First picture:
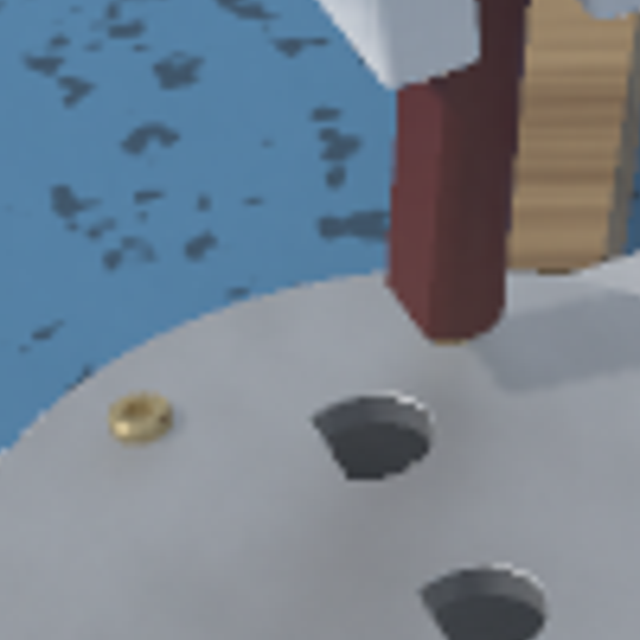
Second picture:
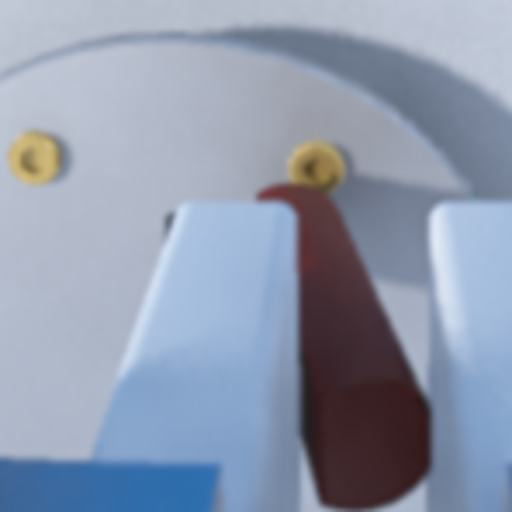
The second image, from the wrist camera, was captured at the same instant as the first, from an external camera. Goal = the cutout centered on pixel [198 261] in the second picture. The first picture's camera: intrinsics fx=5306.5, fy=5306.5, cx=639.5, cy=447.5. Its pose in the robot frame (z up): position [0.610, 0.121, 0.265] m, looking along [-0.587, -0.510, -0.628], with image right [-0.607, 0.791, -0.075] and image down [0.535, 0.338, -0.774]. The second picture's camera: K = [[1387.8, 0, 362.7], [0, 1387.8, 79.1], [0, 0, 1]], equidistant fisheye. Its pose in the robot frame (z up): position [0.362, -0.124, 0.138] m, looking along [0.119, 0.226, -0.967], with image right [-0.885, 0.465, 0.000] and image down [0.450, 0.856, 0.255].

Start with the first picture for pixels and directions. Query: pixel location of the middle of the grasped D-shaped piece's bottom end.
(439, 307)

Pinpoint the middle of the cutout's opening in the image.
(367, 436)

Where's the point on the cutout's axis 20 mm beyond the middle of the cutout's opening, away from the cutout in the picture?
(336, 214)

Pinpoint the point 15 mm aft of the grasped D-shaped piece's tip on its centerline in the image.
(452, 132)

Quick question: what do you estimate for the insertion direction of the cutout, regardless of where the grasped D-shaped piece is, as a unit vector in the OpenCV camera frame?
[0.07, 0.77, 0.63]

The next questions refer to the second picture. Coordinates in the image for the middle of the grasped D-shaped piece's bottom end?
(288, 235)

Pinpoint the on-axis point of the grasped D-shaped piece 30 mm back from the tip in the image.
(347, 405)

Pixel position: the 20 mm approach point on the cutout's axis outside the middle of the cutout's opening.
(169, 362)

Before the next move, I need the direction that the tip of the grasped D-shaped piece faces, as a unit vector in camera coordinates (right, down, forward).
[-0.17, -0.25, 0.95]

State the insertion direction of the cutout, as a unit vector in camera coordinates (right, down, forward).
[0.00, -0.26, 0.97]

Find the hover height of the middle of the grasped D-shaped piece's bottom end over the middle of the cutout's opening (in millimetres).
5.4 mm

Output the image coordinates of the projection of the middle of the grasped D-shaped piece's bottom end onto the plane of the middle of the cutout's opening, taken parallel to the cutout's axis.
(291, 212)

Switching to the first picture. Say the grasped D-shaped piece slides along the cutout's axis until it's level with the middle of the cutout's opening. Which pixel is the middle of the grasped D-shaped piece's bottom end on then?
(446, 366)

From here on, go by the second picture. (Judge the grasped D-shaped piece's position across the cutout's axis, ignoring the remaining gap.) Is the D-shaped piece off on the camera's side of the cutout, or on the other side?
the camera's side

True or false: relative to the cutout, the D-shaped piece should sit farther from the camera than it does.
True

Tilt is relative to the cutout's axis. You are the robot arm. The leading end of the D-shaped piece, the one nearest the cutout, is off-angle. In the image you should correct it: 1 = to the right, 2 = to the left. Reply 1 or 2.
1

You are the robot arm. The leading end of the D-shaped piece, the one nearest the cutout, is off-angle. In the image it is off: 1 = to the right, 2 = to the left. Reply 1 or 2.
2

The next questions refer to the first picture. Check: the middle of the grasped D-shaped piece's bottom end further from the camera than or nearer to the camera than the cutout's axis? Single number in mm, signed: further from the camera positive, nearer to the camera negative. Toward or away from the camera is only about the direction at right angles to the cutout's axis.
7.0

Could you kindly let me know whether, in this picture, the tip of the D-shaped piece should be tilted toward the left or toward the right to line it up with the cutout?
The tip should be tilted toward the right.

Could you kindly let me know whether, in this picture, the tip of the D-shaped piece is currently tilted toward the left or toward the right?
The tip is tilted toward the left.
